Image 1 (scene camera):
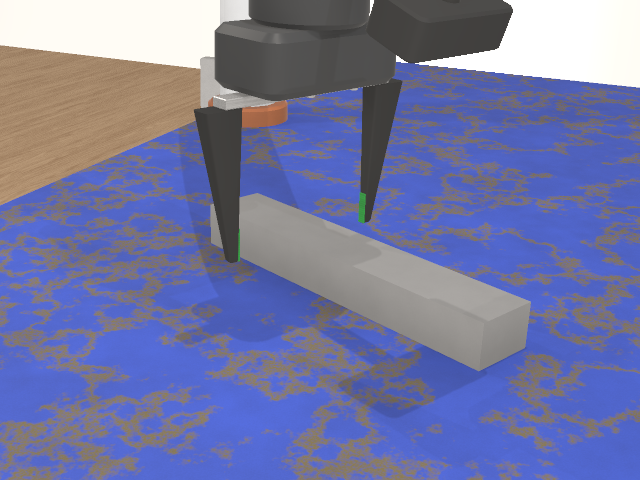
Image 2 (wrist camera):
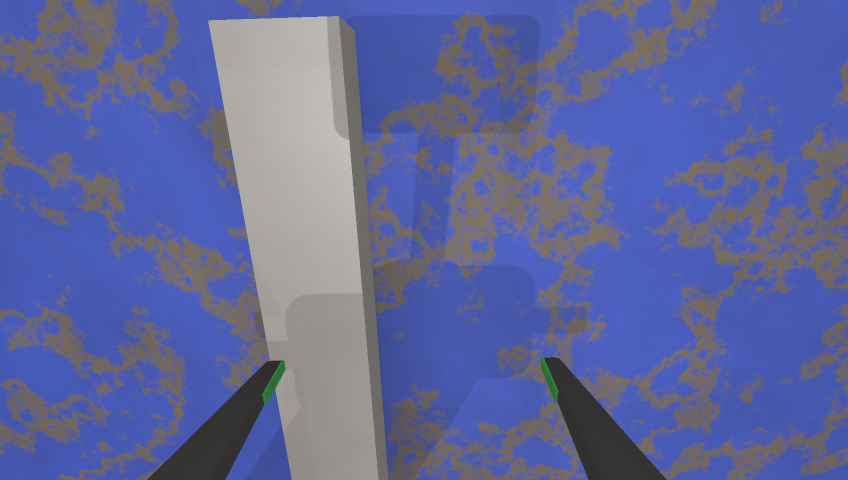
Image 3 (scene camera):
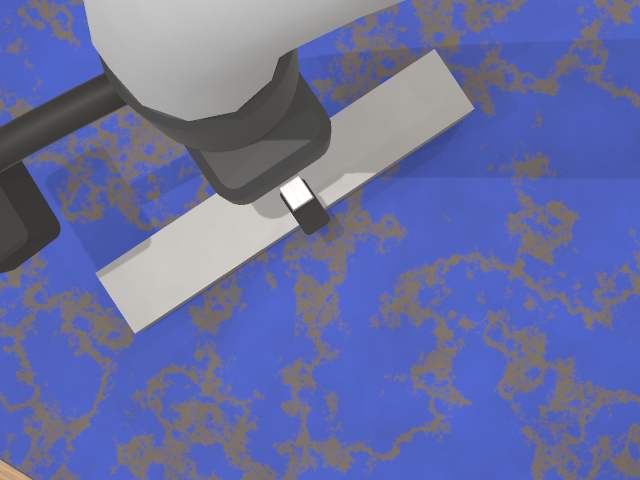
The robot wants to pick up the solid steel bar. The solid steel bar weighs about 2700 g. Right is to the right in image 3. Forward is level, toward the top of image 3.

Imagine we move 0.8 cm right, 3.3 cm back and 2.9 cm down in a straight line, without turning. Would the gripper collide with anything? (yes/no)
no
